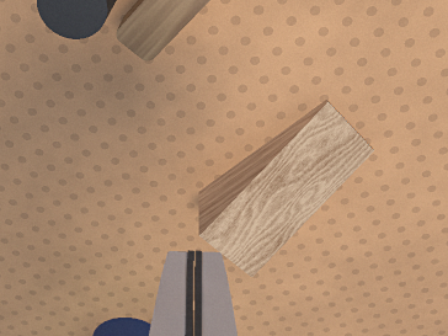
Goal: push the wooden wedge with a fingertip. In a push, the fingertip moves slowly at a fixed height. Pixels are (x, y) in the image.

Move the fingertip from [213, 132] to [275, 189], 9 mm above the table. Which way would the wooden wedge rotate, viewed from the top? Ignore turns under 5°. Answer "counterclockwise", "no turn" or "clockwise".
clockwise
